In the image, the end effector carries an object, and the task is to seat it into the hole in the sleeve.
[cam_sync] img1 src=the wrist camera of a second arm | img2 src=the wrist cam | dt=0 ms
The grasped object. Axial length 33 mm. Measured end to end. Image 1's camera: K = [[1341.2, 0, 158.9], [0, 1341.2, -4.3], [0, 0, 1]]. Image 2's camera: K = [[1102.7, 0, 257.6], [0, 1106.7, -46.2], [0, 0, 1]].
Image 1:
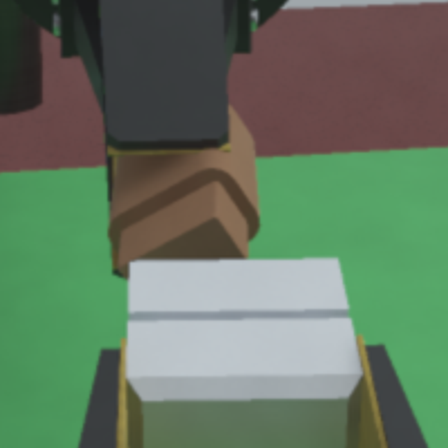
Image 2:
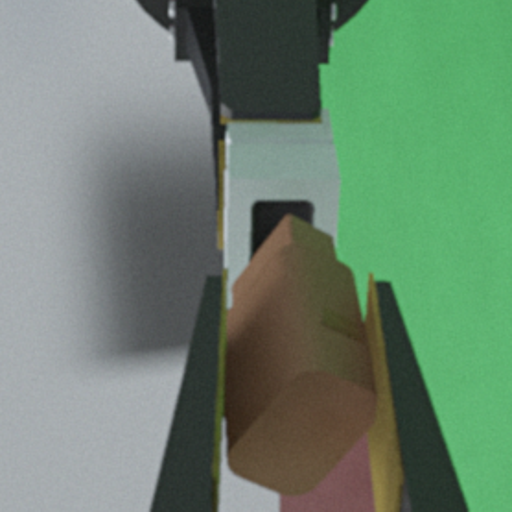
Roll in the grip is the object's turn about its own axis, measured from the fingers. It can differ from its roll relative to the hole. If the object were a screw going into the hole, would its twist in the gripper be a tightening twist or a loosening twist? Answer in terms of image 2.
It would be a tightening twist of 31.6 degrees.
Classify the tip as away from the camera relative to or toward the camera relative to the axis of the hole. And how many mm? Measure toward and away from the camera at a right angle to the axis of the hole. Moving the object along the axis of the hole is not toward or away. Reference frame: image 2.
toward, 6.3 mm
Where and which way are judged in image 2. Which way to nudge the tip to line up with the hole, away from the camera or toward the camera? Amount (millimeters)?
away, 6.3 mm
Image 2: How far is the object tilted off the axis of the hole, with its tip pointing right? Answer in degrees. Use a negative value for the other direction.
-2.1
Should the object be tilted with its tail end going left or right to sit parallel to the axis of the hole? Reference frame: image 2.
left
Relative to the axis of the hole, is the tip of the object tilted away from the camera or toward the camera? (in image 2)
toward
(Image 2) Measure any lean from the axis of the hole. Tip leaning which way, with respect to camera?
Toward the camera.
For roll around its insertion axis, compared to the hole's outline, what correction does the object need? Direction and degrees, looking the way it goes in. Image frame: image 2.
Counterclockwise 31.5°
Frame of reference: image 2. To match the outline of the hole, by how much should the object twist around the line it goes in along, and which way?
Anticlockwise, 31.5°.
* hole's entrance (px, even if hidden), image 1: (233,320)
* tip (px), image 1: (182,264)
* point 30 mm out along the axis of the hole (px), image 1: (222,196)
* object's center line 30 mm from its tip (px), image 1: (185,160)
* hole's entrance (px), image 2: (281,245)
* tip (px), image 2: (281,259)
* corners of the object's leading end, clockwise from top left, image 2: (288,213), (332,235), (275,304), (231,284)
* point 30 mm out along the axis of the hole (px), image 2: (290,381)
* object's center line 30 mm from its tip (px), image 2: (301,415)
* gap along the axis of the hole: 11.6 mm
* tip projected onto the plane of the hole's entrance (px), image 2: (278,214)
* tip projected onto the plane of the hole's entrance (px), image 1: (184,316)
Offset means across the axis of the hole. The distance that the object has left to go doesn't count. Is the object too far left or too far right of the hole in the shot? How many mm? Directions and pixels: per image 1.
Left, 6.2 mm
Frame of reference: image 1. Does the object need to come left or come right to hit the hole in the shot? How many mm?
Right, 6.2 mm
